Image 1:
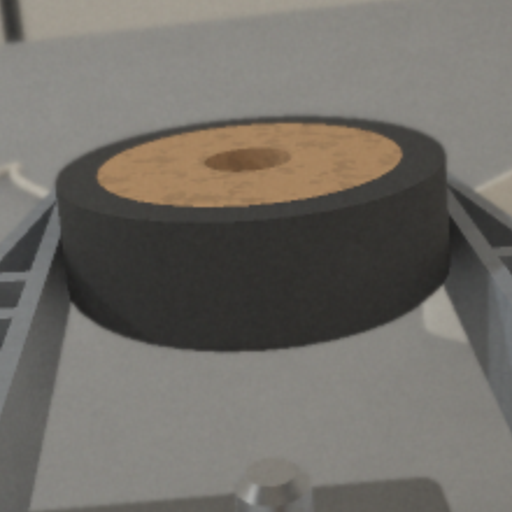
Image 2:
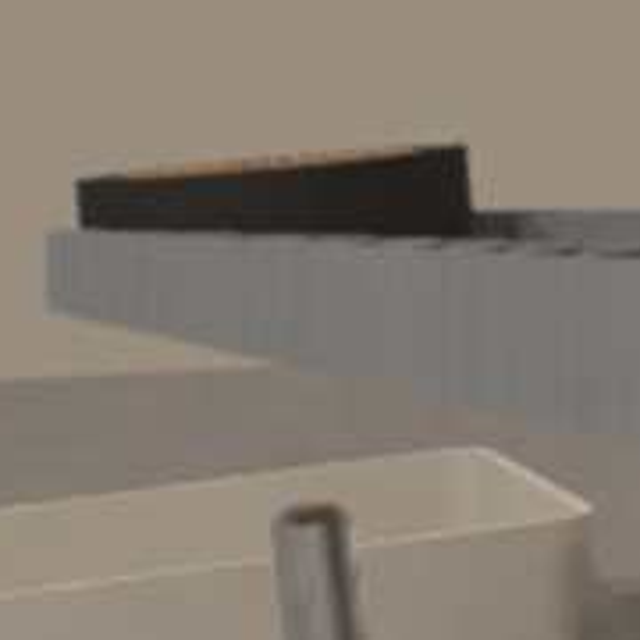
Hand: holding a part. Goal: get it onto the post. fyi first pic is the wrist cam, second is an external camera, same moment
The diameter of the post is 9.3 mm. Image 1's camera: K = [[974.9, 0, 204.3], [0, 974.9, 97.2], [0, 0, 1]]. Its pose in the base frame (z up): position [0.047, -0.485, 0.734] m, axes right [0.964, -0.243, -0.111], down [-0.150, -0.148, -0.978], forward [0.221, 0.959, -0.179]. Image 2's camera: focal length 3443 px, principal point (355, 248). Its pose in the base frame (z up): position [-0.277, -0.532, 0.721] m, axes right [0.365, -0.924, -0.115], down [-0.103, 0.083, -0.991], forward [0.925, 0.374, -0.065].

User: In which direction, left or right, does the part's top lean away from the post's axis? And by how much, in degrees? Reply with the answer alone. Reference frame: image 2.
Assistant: Right, 1°
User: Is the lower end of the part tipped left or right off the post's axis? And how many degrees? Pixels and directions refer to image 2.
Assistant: Left, 1°
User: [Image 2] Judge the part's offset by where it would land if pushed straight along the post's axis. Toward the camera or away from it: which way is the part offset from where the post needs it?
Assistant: Away
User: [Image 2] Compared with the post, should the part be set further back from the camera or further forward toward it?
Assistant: Further forward
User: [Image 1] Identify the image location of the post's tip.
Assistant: (270, 471)
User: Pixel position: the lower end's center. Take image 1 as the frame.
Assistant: (257, 269)
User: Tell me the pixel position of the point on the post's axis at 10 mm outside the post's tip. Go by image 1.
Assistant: (262, 394)
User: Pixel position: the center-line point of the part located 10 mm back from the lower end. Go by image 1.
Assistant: (250, 187)
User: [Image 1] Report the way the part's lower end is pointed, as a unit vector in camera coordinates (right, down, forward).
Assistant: [0.09, 0.98, 0.19]
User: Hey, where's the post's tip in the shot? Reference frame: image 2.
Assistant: (310, 505)
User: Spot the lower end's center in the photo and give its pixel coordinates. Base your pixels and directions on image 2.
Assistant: (282, 281)
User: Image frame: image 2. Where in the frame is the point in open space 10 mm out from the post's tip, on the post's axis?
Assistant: (299, 417)
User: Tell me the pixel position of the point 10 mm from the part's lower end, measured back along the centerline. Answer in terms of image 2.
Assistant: (273, 192)
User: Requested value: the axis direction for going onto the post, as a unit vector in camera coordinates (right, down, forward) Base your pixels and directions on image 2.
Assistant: [0.12, 0.99, 0.06]
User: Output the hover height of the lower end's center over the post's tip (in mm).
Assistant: 25.2 mm
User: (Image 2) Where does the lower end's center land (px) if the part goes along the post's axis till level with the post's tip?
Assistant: (308, 504)
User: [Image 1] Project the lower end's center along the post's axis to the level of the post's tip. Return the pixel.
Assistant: (278, 466)
